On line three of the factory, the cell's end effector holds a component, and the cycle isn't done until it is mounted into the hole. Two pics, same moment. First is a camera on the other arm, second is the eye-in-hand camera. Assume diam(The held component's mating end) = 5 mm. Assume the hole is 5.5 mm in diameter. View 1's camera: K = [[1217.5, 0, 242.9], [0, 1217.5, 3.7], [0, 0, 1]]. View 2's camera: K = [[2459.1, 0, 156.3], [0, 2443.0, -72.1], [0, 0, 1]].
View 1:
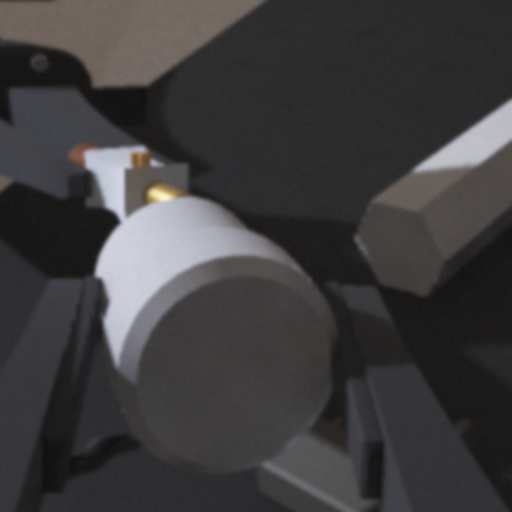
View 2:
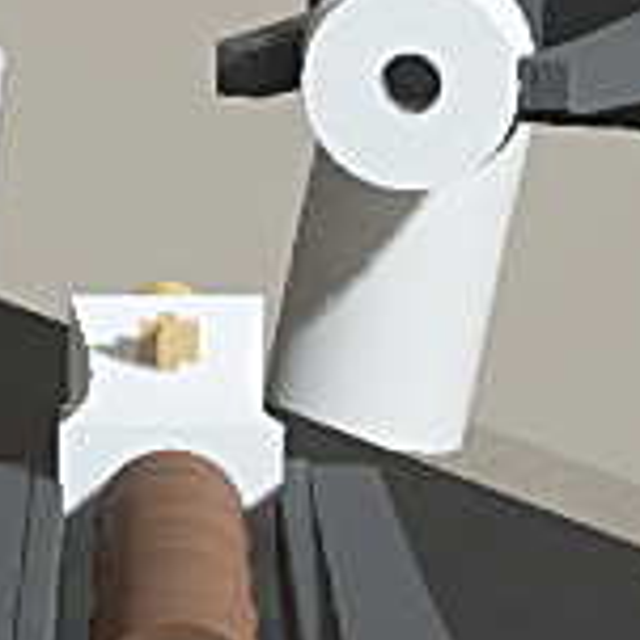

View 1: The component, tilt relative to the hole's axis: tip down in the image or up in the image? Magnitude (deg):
6.9° up
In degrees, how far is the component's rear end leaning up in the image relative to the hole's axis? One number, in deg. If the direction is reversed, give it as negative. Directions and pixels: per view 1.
-6.9
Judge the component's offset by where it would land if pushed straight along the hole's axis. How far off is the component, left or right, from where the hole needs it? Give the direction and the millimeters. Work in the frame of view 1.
13.2 mm right
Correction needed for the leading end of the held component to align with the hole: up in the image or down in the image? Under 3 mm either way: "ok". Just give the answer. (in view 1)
up
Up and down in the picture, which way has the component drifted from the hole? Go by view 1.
Down
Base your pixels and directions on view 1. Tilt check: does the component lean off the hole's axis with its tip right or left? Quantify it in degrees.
8.7° right
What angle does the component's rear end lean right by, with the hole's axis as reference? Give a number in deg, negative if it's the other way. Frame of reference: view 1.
-8.7
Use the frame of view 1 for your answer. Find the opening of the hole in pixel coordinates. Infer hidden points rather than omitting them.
[177, 277]
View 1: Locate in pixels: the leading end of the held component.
[182, 208]
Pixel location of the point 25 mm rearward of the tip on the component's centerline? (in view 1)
[131, 184]
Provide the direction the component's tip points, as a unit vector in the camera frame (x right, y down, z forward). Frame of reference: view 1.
[0.41, 0.02, -0.91]
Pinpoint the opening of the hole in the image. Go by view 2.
[410, 84]
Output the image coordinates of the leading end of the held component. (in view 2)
[164, 316]
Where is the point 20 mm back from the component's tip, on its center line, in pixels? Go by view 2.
[167, 426]
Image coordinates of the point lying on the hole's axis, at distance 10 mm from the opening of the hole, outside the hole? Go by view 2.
[405, 94]
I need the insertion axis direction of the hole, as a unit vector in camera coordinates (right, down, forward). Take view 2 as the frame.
[0.14, -0.03, 0.99]
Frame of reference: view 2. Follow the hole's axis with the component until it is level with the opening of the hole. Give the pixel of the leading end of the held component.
[251, 200]
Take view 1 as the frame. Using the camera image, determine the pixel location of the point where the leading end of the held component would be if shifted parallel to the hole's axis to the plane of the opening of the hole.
[291, 357]
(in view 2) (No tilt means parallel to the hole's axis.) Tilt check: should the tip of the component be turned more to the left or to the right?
right
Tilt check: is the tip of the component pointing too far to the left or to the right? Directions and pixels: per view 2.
left
